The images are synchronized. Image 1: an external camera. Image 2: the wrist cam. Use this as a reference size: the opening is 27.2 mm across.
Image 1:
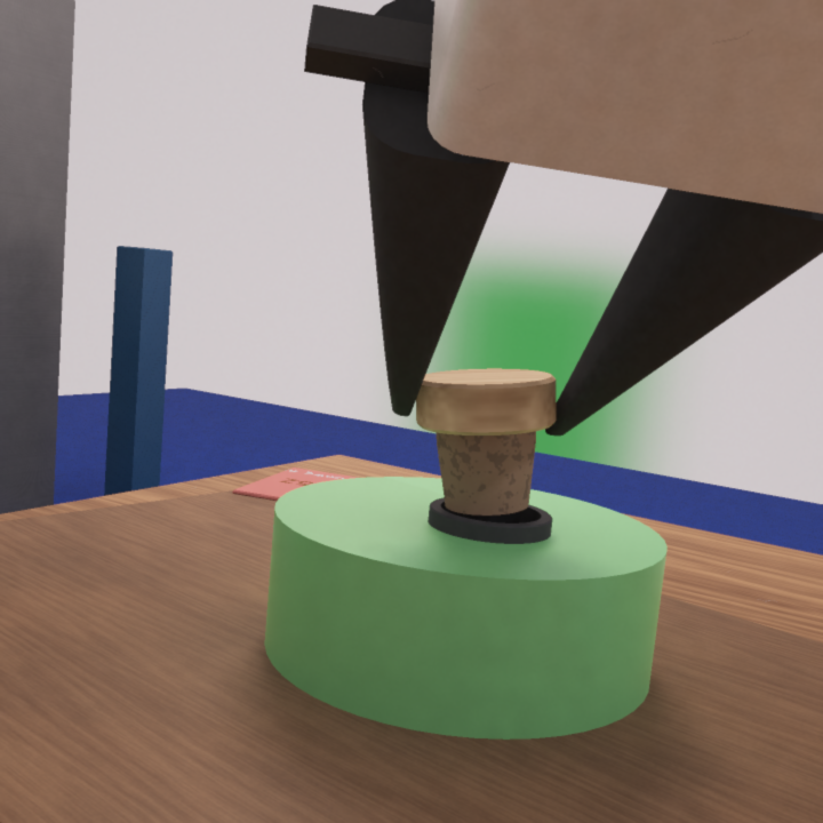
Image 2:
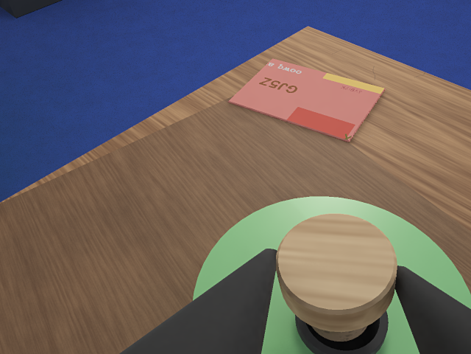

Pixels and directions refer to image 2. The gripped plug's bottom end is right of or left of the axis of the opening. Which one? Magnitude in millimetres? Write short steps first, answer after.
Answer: Bottom at x=338, y=311, opening at x=341, y=313
Gap along the axis ≈ 1.5 mm
Pushed straight in, it lands at x=337, y=313
Its miss has a component of 3.5 px left
Scale that way ≈ 2.85 px/mm
Offset = 3.5 / 2.85 = 1.2 mm
=> Left, 1.2 mm
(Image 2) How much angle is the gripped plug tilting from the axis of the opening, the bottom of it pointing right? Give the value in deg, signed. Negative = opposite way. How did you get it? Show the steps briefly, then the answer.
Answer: Bottom at x=338, y=311
30 mm back along its center line: x=334, y=266
If it were straight, that would be at x=346, y=266
The difference has a component of 11.3 px left
At about 3.29 px/mm, that's 11.3 / 3.29 = 3.4 mm
Its upper end leans asin(3.4 / 30) = 7° that way, so its bottom points right
=> 7
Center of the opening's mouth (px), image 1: x=490, y=510
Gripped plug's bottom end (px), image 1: x=486, y=504
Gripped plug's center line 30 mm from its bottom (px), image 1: x=485, y=393
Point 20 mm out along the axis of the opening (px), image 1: x=498, y=436
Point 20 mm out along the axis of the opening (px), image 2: x=346, y=285
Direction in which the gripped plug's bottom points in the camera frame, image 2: [0.20, 0.69, 0.69]
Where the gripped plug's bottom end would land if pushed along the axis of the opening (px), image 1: x=486, y=509
